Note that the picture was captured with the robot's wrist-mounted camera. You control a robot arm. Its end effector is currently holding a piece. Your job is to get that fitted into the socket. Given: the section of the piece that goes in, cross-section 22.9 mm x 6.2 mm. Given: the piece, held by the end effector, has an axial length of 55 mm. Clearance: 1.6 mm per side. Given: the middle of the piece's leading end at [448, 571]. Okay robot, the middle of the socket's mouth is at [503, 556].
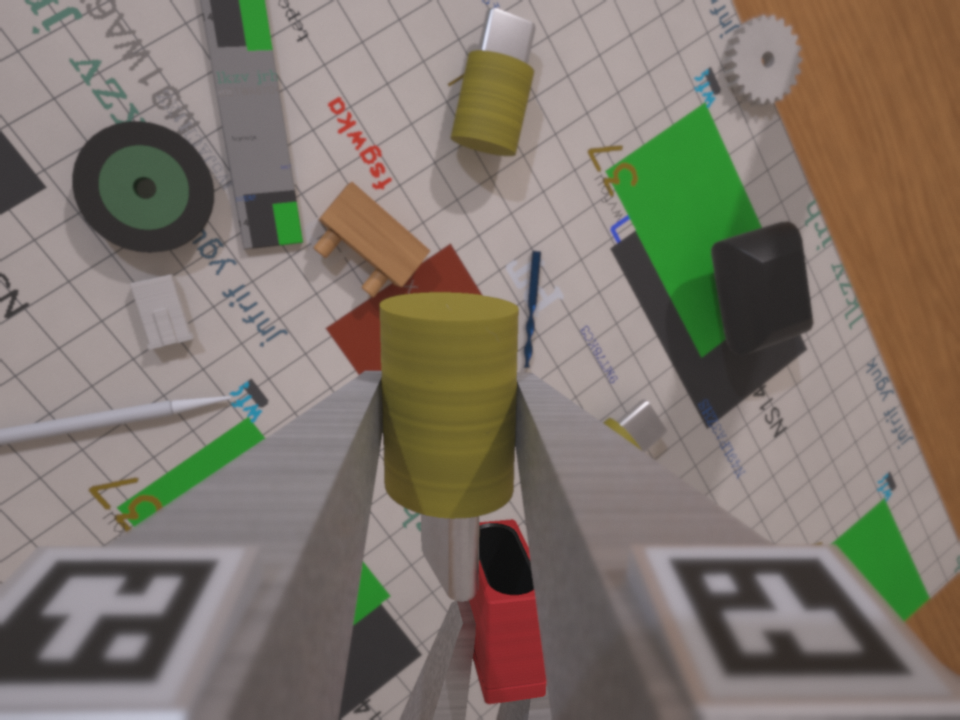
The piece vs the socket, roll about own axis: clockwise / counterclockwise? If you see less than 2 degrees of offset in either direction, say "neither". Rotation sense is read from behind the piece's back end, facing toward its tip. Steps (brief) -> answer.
Across its tip, its midline runs from [434, 574] to [461, 568]
Matched to the socket, that would run from [434, 572] to [462, 569]
So it's rolled about 10° counterclockwise
=> counterclockwise

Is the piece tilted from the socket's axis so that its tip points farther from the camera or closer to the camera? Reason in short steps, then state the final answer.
Tip at [448, 571]
50 mm back along its center line: [448, 331]
If it were straight, that would be at [449, 334]
The difference has a component of 3.5 px farther from the camera
At about 1.45 px/mm, that's 3.5 / 1.45 = 2.4 mm
Its back end leans asin(2.4 / 50) = 3° that way, so its tip points closer to the camera
=> closer

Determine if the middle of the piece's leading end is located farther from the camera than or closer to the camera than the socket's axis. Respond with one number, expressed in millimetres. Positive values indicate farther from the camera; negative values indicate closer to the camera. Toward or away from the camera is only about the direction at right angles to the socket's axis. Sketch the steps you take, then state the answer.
Tip at [448, 571], socket at [503, 556]
Gap along the axis ≈ 0.7 mm
Pushed straight in, it lands at [448, 574]
Its miss has a component of 19.2 px closer to the camera
Scale that way ≈ 2.79 px/mm
Offset = 19.2 / 2.79 = 6.9 mm
=> -6.9

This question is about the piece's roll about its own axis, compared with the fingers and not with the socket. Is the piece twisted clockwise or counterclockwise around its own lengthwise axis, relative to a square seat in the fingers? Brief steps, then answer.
Across its tip, its midline runs from [434, 574] to [461, 568]
Square in the fingers, that would run from [433, 571] to [462, 571]
So it's rolled about 19° counterclockwise
=> counterclockwise

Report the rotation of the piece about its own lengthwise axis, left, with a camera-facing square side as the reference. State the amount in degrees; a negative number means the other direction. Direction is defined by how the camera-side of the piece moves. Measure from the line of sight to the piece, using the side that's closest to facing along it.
-19

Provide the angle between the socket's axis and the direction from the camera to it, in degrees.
57 degrees

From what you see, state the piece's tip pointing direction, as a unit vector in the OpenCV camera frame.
[-0.01, 0.97, 0.25]
